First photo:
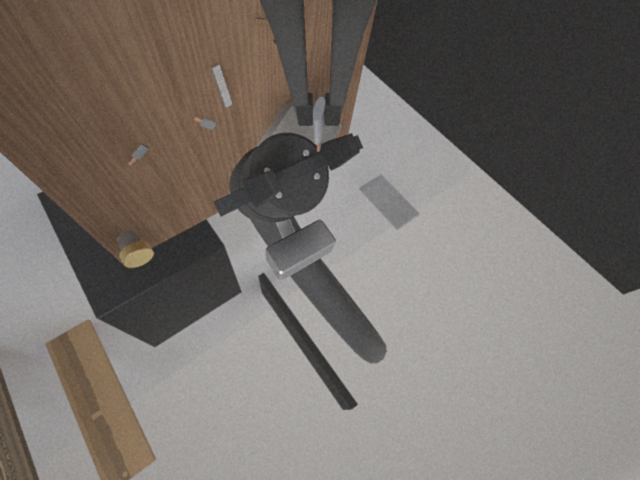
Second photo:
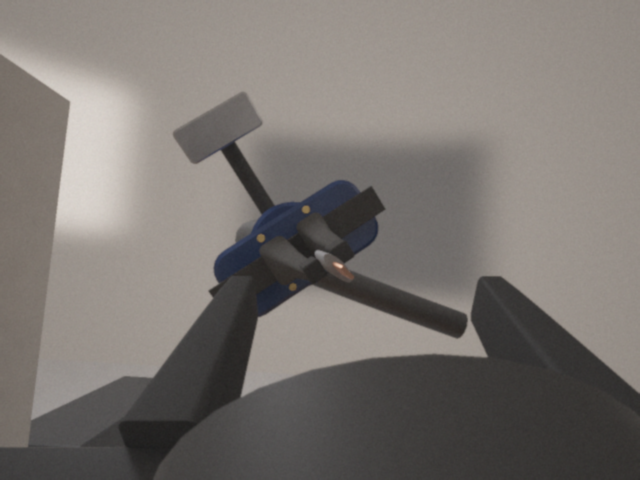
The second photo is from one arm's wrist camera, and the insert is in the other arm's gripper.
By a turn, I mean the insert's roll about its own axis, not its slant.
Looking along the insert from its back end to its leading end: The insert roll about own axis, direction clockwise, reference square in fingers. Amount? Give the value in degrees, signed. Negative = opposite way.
13
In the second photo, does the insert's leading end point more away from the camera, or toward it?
toward
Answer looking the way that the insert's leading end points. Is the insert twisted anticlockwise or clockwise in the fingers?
clockwise
